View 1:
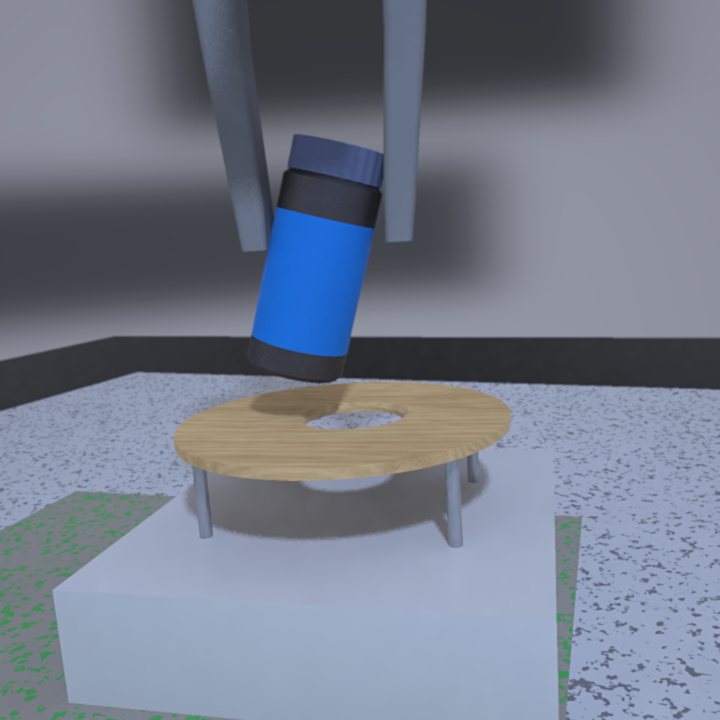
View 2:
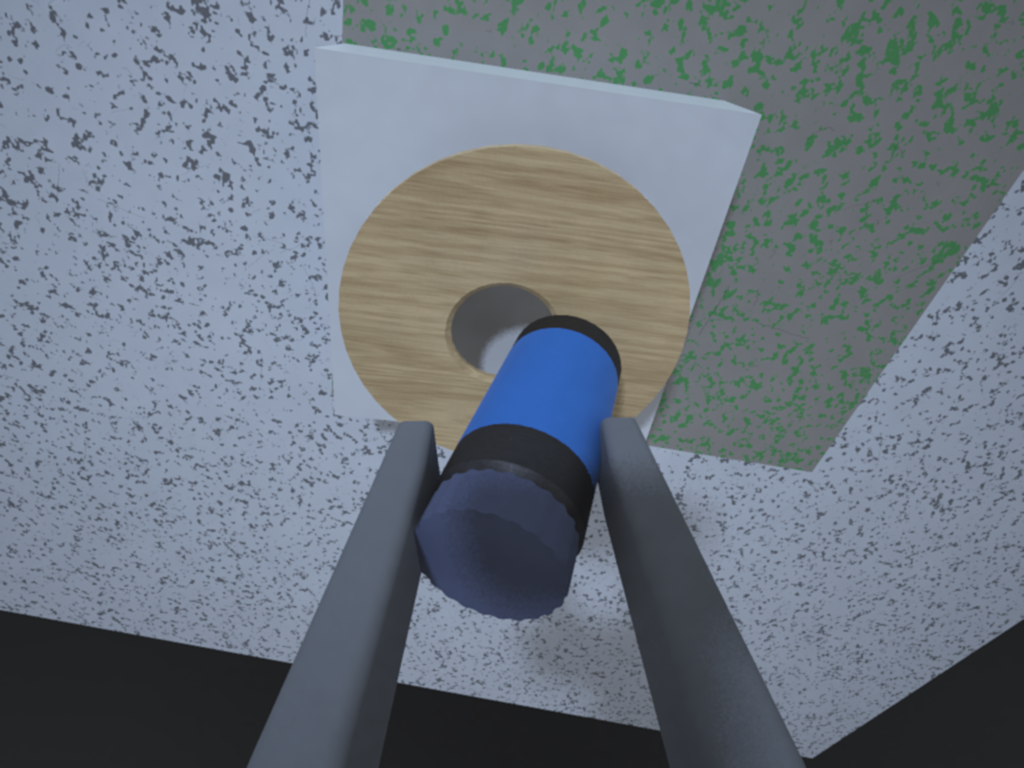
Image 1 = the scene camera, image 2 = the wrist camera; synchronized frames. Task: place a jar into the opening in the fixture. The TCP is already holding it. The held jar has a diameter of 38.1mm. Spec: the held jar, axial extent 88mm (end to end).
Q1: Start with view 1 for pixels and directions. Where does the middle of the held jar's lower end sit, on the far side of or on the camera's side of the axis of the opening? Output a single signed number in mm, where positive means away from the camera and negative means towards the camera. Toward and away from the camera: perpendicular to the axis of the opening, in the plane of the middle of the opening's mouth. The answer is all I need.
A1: 2.8
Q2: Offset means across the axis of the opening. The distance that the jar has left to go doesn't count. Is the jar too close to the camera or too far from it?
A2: Too far
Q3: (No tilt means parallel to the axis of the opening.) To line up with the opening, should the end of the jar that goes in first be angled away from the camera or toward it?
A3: toward
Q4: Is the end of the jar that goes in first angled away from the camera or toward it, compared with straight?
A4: away
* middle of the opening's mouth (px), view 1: (353, 414)
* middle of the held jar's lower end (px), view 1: (293, 370)
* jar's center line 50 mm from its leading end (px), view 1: (320, 245)
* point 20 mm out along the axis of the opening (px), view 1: (349, 364)
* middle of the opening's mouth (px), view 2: (503, 336)
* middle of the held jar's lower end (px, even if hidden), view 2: (566, 361)
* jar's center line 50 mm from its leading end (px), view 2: (530, 455)
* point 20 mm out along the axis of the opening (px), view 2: (502, 364)
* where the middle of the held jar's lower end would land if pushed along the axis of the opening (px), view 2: (562, 334)
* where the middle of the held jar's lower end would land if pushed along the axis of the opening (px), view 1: (297, 417)
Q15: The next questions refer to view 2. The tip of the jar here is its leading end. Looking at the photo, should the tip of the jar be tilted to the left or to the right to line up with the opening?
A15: To the left.
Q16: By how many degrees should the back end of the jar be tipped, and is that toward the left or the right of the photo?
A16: 16.3°, toward the right.
